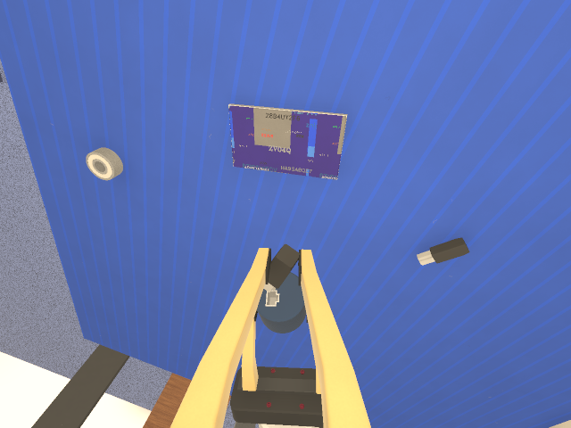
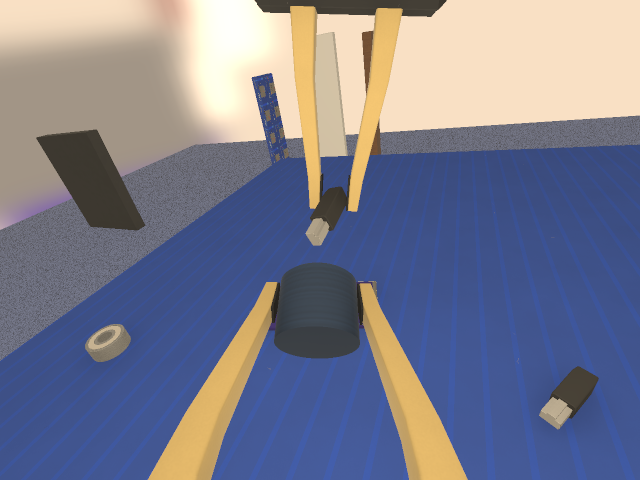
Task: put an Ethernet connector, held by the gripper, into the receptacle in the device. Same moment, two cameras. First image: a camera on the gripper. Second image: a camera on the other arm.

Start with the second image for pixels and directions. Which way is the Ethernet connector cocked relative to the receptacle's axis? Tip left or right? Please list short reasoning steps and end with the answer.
Tip at (313, 239)
30 mm back along its center line: (329, 210)
If it were straight, that would be at (314, 207)
The difference has a component of 14.6 px right
At about 1.37 px/mm, that's 14.6 / 1.37 = 10.7 mm
Its tail end leans asin(10.7 / 30) = 21° that way, so its tip points left
Answer: left
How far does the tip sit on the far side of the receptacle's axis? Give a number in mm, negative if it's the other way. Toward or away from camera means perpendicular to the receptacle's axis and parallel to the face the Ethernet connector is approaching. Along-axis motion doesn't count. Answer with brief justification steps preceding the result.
The second image: tip at (313, 239), receptacle at (307, 279)
The first image: tip at (269, 284), receptacle at (271, 297)
Let g be the gap along the axis, d the offset away from the second image's camera, and s the offset to the right in the second image
s ≈ 2.3 mm
In the second image it looks 26.5 mm out along the axis: 0.85 g - 0.53 d = 26.5
In the first image it looks 9.9 mm out along the axis: 0.37 g + 0.89 d - 0.29 s = 9.9
Solving: g = 30.6 mm, d = -0.9 mm
Answer: -0.9
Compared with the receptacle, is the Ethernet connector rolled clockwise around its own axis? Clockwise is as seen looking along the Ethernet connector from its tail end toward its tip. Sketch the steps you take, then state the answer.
Across its tip, its midline runs from (309, 233) to (317, 245)
Matched to the receptacle, that would run from (312, 234) to (313, 245)
So it's rolled about 28° clockwise
Answer: yes
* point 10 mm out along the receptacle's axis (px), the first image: (270, 293)
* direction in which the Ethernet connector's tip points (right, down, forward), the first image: [-0.28, 0.57, 0.77]
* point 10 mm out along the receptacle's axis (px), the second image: (308, 265)
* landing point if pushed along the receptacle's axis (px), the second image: (311, 278)
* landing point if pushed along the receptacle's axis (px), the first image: (274, 298)
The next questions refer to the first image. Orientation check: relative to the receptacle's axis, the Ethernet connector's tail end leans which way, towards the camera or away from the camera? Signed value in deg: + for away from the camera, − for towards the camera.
-7
